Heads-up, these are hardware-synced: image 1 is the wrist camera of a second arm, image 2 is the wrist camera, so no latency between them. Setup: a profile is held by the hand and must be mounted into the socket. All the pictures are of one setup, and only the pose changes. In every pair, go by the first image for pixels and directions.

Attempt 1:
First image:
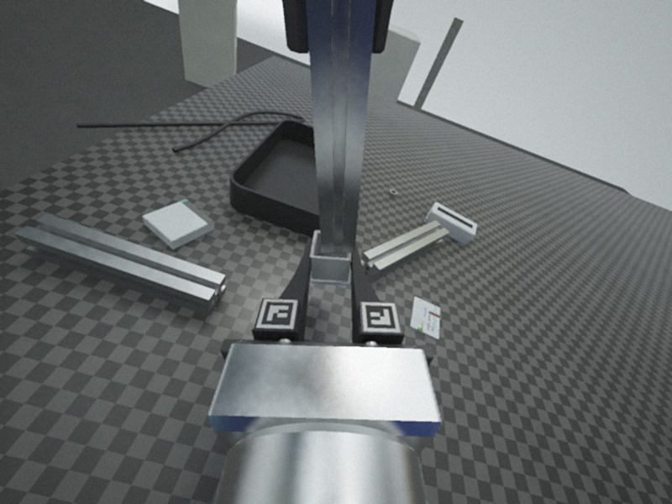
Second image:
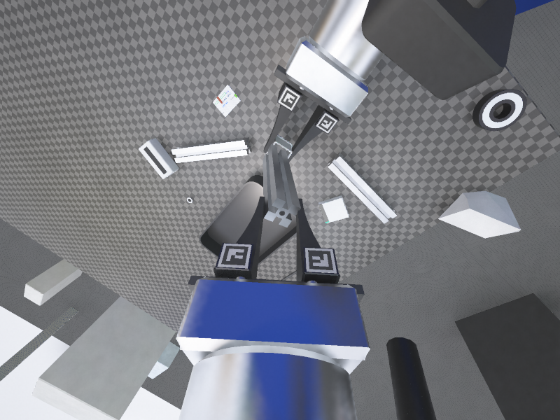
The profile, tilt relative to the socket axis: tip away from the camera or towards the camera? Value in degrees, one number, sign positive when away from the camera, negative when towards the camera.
3
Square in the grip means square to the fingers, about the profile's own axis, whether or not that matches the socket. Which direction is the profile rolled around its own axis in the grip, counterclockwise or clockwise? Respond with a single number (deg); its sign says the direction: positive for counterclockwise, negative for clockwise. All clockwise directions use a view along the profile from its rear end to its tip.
-27
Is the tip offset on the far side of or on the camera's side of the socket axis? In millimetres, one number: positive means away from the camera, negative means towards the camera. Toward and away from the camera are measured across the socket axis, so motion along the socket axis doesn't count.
2
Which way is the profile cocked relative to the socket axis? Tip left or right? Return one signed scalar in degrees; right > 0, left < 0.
2
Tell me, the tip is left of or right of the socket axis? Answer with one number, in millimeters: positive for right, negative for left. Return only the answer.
4
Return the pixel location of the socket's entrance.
(331, 244)
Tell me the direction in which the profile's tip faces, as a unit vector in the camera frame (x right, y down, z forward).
[0.00, 0.65, 0.76]

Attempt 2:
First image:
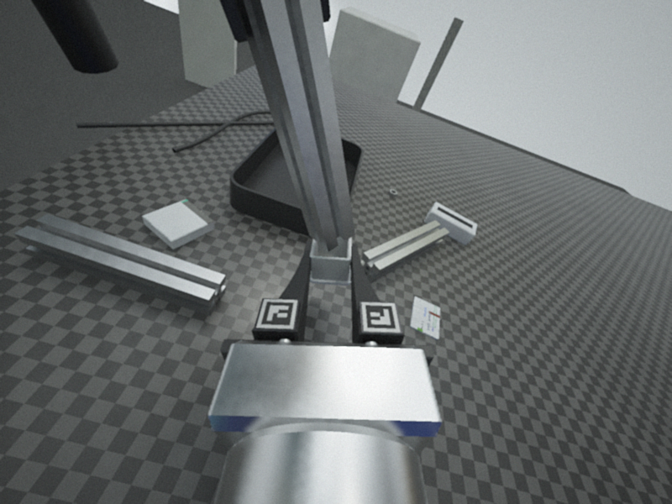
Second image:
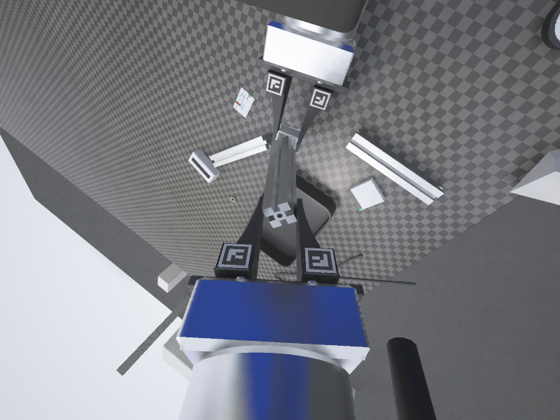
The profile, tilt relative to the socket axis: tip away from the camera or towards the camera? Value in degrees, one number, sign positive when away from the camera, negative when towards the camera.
0
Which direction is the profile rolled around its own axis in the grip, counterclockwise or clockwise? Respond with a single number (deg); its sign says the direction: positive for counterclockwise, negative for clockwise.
26
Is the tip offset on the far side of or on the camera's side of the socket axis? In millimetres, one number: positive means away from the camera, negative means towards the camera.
0
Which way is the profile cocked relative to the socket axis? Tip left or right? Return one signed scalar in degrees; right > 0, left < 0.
11
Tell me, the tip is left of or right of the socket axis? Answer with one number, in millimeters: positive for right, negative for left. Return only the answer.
0
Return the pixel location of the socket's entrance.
(331, 244)
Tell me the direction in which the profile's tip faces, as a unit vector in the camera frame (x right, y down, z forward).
[0.16, 0.68, 0.71]
